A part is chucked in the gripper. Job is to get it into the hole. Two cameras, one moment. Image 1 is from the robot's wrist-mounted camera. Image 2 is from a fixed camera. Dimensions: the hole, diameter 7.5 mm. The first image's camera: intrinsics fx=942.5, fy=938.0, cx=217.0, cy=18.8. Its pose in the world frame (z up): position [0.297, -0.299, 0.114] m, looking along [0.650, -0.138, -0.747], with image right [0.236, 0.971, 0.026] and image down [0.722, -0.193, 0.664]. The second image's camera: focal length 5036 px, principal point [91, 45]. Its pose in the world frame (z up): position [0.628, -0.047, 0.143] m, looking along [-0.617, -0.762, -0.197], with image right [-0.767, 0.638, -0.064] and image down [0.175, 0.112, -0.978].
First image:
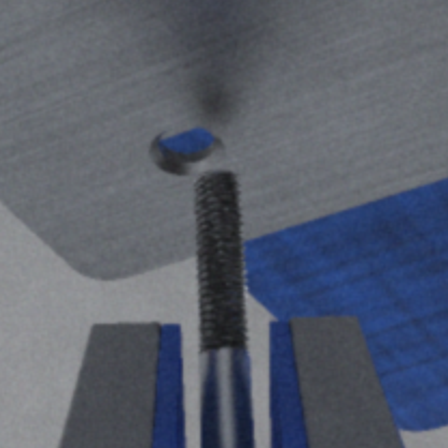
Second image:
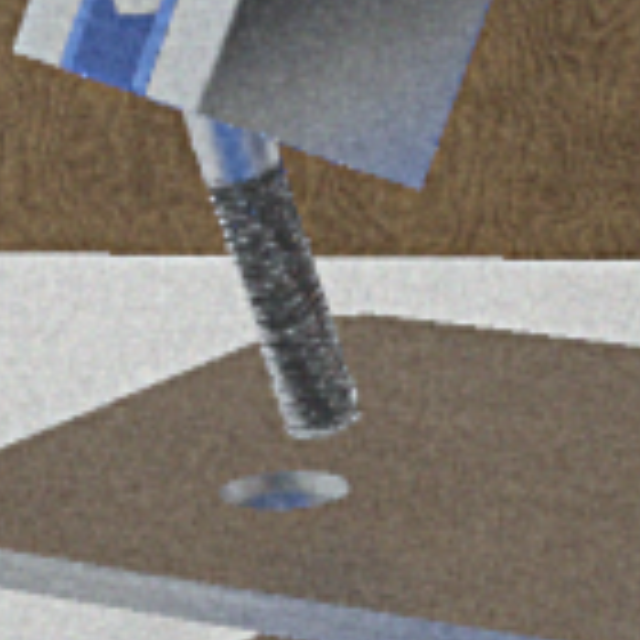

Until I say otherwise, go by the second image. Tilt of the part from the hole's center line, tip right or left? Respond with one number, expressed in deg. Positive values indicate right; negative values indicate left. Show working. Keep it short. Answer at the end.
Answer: Tip at [324, 421]
20 mm back along its center line: [247, 181]
If it were straight, that would be at [309, 160]
The difference has a component of 63.5 px left
At about 13.58 px/mm, that's 63.5 / 13.58 = 4.7 mm
Its back end leans asin(4.7 / 20) = 14° that way, so its tip points right
Answer: 14

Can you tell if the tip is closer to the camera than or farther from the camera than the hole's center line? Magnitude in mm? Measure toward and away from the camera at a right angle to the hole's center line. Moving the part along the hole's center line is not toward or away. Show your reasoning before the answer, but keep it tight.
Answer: The second image: tip at [324, 421], hole at [284, 490]
The first image: tip at [217, 178], hole at [187, 151]
Let g be the gap along the axis, d the offset away from the second image's camera, and s the offset to the right in the second image
s ≈ 3.3 mm
In the second image it looks 5.0 mm out along the axis: 0.96 g + 0.28 d = 5.0
In the first image it looks 3.8 mm across the axis (right is positive): -0.9 d + 0.44 s = 3.8
Solving: g = 6.0 mm, d = -2.6 mm
Answer: closer, 2.6 mm

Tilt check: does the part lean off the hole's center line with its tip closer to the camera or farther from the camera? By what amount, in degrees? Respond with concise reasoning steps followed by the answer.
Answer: If it were straight, the part would be seen about 74° from end-on
It's seen about 67° from end-on
Its back end leans 74 - 67 = 7° closer to the camera, so its tip points farther from the camera
Answer: farther, 7 deg
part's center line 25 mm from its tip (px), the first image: [225, 390]
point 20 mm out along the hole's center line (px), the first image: [187, 286]
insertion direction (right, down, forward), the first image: [-0.03, -0.66, 0.75]
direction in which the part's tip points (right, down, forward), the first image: [-0.03, -0.84, 0.54]
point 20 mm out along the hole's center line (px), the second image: [268, 232]
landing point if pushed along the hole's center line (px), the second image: [329, 497]
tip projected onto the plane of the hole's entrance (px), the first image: [216, 142]
